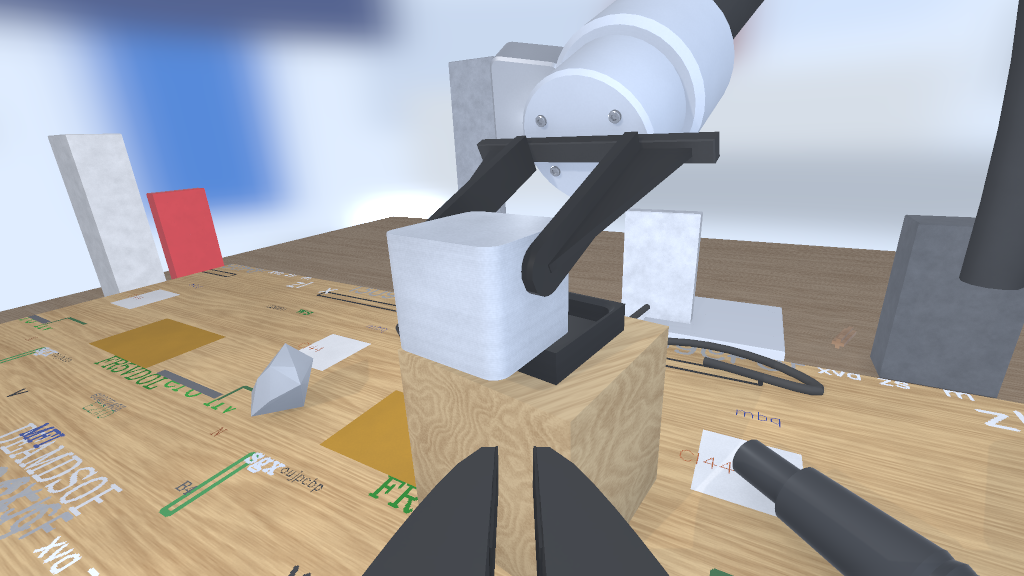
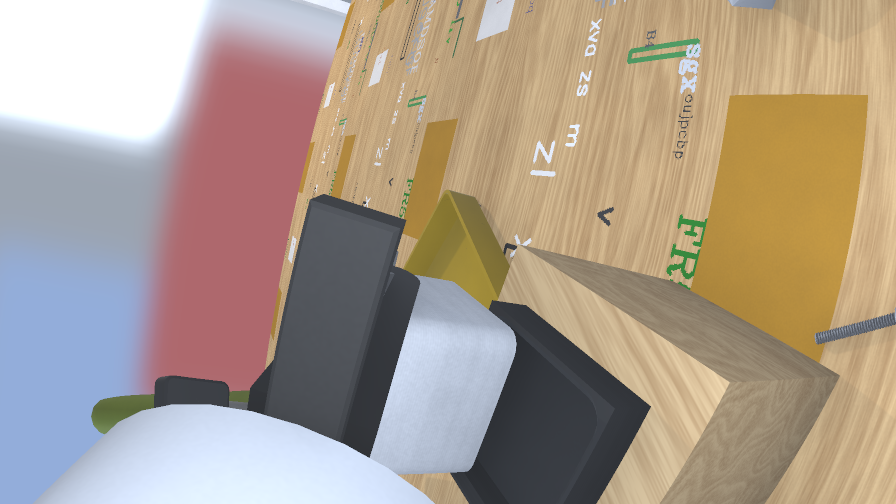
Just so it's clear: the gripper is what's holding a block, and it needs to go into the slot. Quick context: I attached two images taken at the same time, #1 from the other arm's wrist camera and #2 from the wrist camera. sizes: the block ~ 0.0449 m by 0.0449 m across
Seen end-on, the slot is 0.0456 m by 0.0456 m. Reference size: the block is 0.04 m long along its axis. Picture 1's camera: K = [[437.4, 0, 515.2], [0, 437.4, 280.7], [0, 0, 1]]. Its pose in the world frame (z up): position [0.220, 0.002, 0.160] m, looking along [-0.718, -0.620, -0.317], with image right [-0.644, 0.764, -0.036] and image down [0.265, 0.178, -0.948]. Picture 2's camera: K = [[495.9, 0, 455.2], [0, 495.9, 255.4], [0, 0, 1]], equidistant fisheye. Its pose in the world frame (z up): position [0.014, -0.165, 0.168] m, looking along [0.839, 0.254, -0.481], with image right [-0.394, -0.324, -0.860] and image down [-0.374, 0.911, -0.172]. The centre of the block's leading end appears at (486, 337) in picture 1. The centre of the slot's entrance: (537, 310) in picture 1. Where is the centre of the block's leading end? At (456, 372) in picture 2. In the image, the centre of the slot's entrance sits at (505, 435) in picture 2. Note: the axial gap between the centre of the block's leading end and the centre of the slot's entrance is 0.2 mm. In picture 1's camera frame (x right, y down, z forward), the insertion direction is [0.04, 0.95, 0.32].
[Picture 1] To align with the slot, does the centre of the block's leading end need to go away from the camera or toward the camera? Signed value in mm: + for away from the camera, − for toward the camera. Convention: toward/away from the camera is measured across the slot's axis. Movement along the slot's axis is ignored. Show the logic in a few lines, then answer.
Picture 1: leading end at (486, 337), slot at (537, 310)
Picture 2: leading end at (456, 372), slot at (505, 435)
Let g be the gap along the axis, d the offset away from picture 1's camera, and s the offset to the right in picture 1
s ≈ -19.2 mm
In picture 1 it looks -9.0 mm out along the axis: 0.92 g + 0.38 d + 0.02 s = -9.0
In picture 2 it looks 13.7 mm out along the axis: 0.81 g - 0.59 d - 0.01 s = 13.7
Solving: g = 0.1 mm, d = -22.8 mm
=> +22.8

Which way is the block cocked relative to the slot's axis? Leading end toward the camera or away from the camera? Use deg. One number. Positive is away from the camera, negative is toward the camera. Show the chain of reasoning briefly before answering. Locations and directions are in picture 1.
If it were straight, the block would be seen about 64° from end-on
It's seen about 64° from end-on
Its rear end leans 64 - 64 = 0°
=> 0

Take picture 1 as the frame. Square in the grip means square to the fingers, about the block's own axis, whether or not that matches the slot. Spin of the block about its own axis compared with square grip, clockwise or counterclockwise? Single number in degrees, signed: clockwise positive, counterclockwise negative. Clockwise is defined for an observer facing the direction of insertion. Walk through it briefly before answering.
Across its leading end, its midline runs from (441, 323) to (540, 352)
Square in the fingers, that would run from (443, 322) to (539, 354)
So it's rolled about 3° counterclockwise
=> -3

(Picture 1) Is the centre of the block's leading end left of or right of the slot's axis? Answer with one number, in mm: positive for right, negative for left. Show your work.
Leading end at (486, 337), slot at (537, 310)
Gap along the axis ≈ 0.2 mm
Pushed straight in, it lands at (486, 337)
Its miss has a component of 50.9 px left
Scale that way ≈ 2.65 px/mm
Offset = 50.9 / 2.65 = 19.2 mm
=> -19.2

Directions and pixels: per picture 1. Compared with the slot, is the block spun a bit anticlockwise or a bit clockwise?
anticlockwise
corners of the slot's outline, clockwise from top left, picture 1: (456, 317), (525, 285), (614, 304), (553, 347)
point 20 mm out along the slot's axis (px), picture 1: (536, 263)
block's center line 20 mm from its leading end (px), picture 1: (483, 283)
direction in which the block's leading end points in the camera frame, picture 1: [0.04, 0.95, 0.32]
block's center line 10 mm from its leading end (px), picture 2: (426, 370)
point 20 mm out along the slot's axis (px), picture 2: (434, 437)
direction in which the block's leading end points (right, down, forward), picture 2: [0.86, 0.17, 0.48]
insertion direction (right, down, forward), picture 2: [0.86, 0.17, 0.48]
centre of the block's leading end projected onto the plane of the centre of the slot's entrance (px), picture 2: (457, 372)
